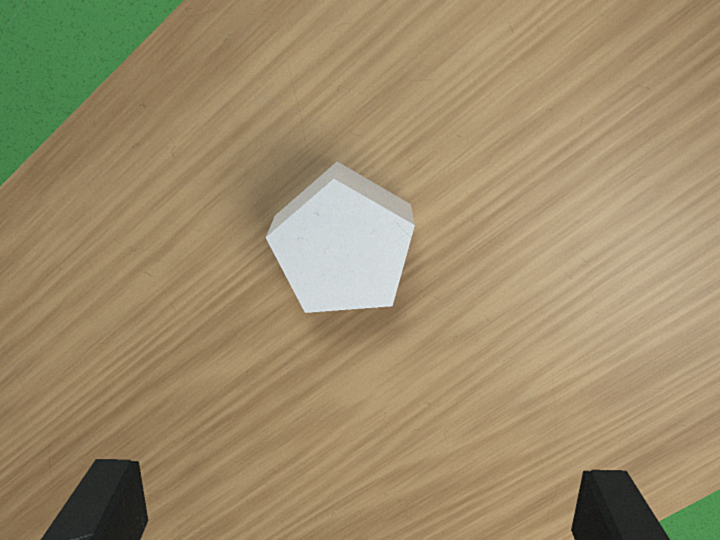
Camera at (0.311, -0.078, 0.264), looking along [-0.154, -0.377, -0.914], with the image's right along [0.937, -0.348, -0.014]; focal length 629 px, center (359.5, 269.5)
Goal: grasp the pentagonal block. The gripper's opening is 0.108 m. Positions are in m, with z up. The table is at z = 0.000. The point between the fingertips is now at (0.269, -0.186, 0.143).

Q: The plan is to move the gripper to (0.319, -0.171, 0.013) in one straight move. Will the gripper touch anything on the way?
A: Yes

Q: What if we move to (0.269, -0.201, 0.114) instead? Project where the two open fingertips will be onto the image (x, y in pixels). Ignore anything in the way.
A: (200, 457) and (558, 465)

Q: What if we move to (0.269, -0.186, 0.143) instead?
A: (143, 490) and (574, 500)

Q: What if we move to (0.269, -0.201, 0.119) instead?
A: (196, 468) and (562, 476)

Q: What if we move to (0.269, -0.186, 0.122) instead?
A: (169, 434) and (552, 442)

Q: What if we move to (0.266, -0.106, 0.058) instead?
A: (104, 126) and (434, 132)

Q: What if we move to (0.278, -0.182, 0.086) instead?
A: (217, 347) and (545, 354)
